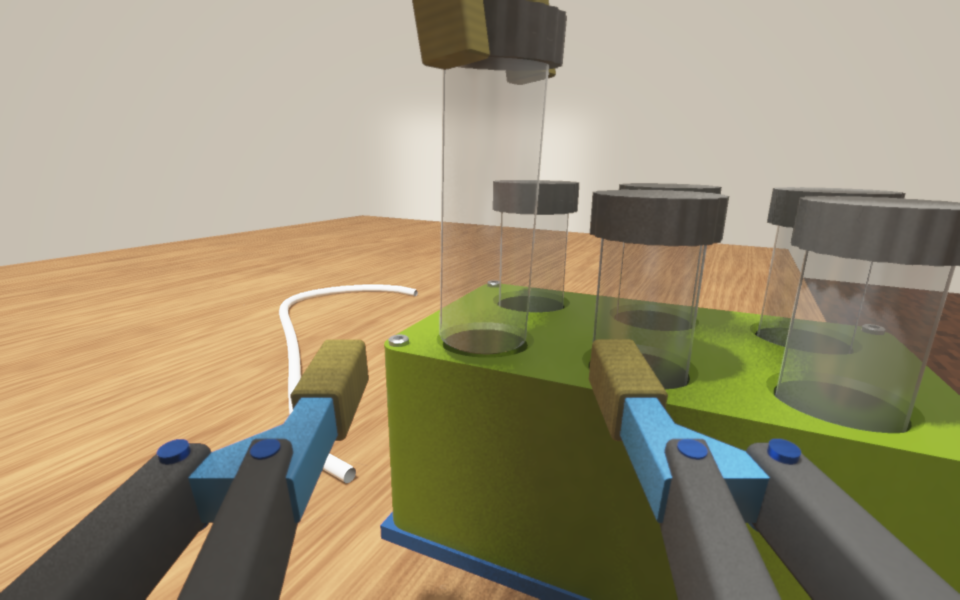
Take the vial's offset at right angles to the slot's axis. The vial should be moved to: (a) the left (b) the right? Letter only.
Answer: b
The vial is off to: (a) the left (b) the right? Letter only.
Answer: a
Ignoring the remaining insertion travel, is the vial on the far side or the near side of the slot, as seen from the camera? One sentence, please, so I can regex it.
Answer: It is on the near side.
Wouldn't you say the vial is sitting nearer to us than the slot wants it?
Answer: Yes
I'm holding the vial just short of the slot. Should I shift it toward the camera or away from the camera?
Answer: I should shift it away from the camera.
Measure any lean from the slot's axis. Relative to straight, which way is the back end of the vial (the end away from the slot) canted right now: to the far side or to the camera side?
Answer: Camera side
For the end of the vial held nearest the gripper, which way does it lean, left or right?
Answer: right
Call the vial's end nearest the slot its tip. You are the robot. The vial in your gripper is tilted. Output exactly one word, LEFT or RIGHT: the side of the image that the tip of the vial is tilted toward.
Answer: LEFT
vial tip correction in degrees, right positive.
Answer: 2
